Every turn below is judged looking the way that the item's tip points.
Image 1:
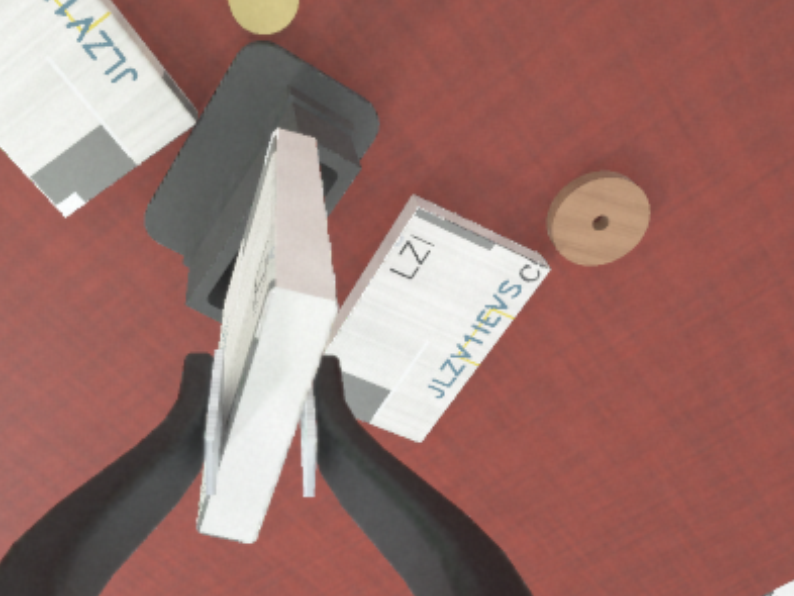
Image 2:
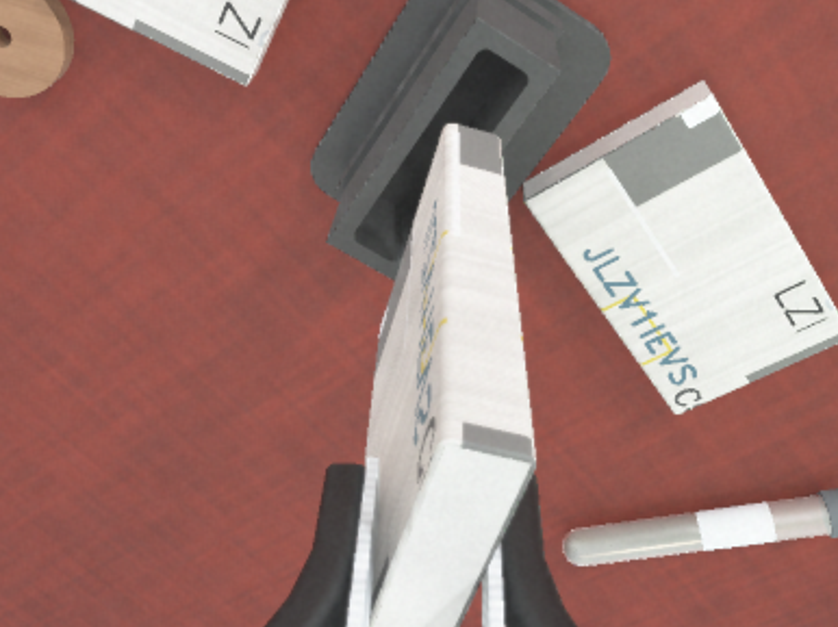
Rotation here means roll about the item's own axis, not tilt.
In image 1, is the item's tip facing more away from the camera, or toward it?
away

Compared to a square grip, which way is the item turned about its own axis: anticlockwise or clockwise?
clockwise

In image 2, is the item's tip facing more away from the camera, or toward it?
away
